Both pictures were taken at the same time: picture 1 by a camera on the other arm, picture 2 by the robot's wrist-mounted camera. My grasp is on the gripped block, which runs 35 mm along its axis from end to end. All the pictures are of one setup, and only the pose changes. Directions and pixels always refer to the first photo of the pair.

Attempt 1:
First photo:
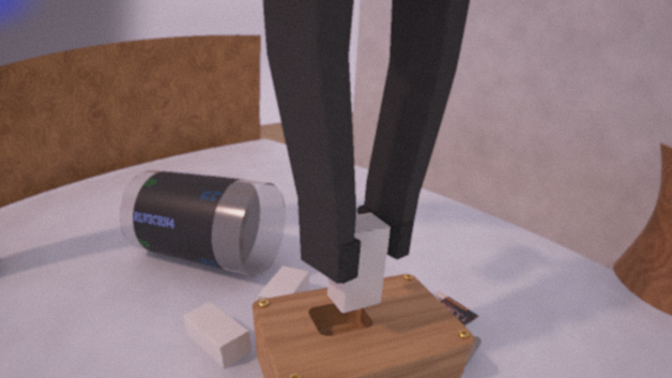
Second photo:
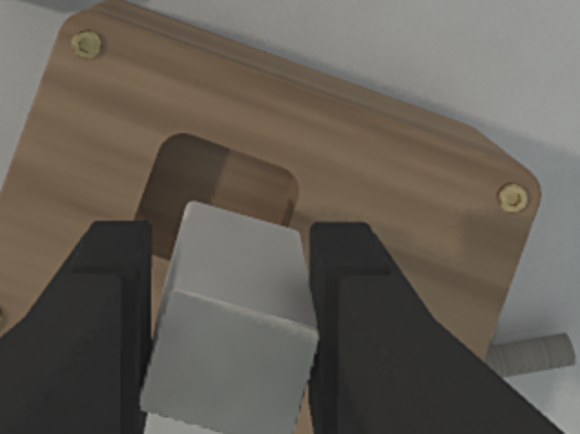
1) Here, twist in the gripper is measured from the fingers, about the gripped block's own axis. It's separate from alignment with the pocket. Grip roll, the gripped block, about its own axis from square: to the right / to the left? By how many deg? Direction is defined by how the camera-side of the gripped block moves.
15° left
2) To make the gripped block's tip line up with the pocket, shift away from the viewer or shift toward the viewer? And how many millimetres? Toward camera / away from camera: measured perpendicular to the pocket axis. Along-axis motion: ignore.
1 mm away
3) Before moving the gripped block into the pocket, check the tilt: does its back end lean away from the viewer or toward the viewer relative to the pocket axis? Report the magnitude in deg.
0°
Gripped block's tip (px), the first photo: [353, 298]
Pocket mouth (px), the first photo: [340, 317]
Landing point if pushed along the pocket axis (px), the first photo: [351, 319]

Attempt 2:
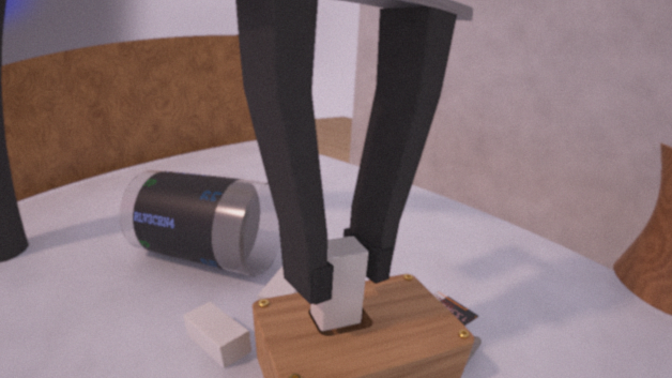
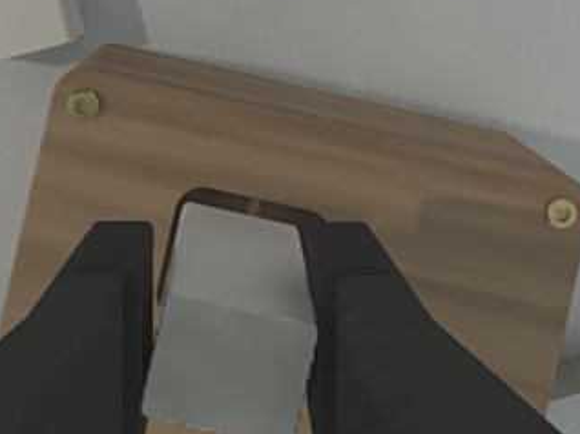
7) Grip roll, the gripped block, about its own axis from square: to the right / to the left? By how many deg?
12° left
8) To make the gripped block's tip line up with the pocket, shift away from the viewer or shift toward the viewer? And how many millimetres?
0 mm
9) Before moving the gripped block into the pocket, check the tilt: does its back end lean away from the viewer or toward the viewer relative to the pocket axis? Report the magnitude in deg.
0°
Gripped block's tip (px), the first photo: [335, 317]
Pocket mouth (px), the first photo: [340, 317]
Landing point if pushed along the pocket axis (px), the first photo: [335, 317]

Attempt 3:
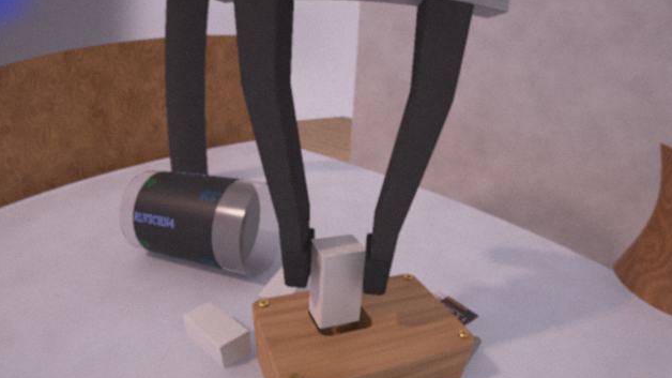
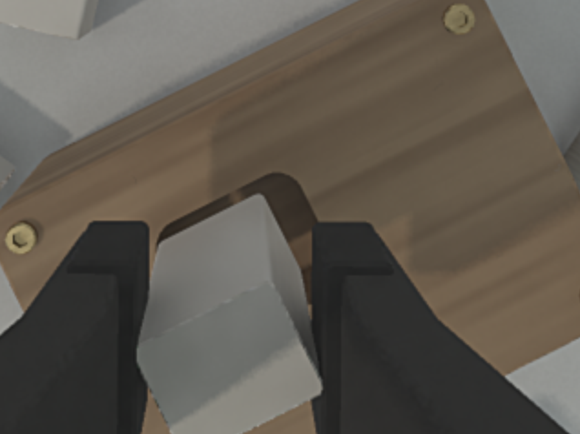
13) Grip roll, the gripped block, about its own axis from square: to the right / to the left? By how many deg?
27° right
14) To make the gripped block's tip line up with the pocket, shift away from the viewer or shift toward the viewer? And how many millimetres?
0 mm
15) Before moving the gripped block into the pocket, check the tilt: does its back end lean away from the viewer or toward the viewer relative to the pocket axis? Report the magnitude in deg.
0°
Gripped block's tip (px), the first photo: [333, 314]
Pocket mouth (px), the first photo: [340, 317]
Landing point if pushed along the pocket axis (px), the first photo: [333, 316]

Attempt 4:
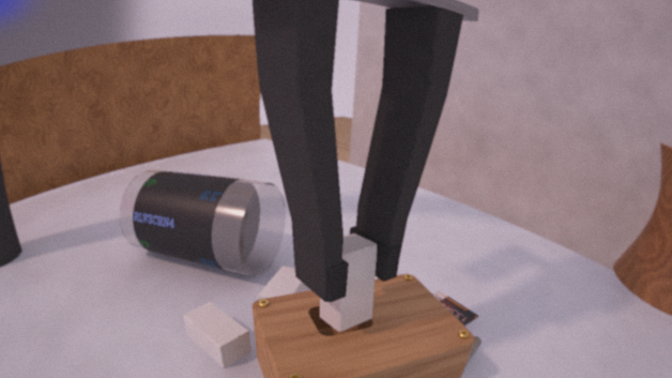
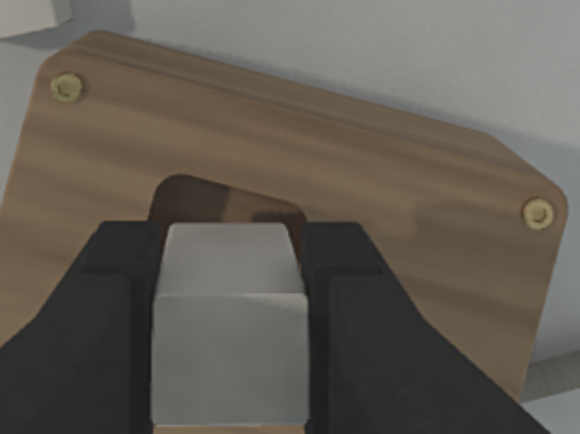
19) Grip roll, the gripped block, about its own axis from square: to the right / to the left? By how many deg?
0°
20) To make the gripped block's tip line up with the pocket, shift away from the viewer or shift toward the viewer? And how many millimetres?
1 mm away
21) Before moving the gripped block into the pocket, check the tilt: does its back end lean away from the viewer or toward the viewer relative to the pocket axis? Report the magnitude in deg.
4° away
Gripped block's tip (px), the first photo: [345, 317]
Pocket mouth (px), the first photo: [340, 317]
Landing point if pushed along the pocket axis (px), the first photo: [345, 319]

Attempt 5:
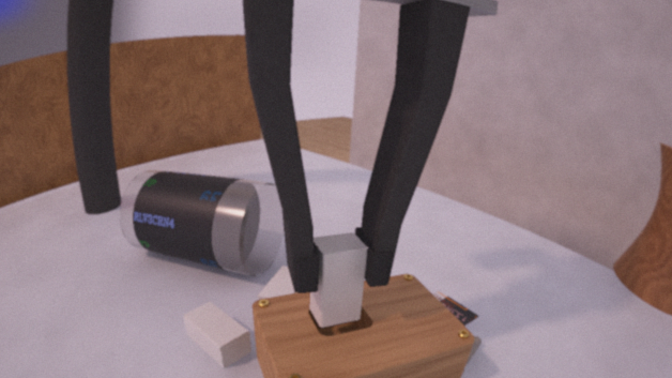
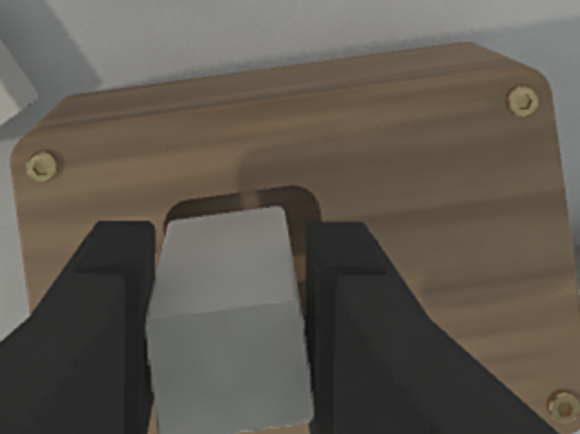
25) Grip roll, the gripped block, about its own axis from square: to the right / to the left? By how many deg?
8° right
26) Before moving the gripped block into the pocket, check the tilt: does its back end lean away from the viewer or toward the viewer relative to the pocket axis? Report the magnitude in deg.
0°
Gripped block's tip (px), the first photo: [334, 313]
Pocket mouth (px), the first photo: [340, 317]
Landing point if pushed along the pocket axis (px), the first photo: [334, 316]

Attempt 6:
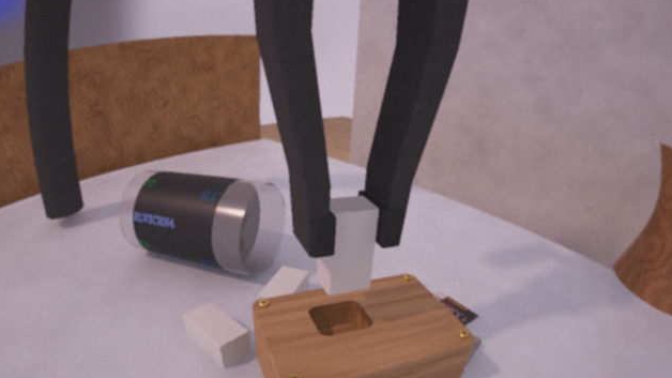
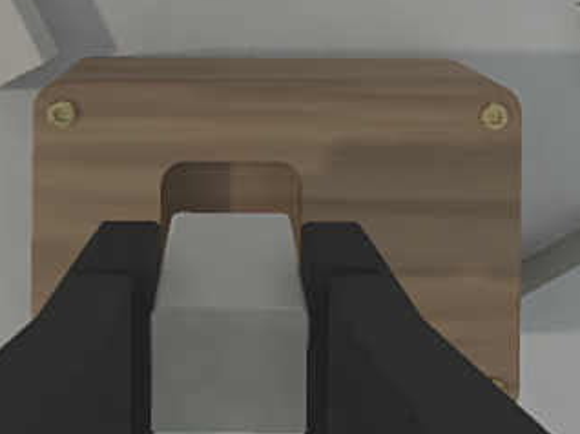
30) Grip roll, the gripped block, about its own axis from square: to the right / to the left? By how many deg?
0°
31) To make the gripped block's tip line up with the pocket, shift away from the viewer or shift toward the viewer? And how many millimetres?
0 mm
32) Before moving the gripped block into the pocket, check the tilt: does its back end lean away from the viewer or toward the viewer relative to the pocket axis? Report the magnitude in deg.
0°
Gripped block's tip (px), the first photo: [343, 282]
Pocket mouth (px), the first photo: [340, 317]
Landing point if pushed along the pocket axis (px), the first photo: [340, 317]
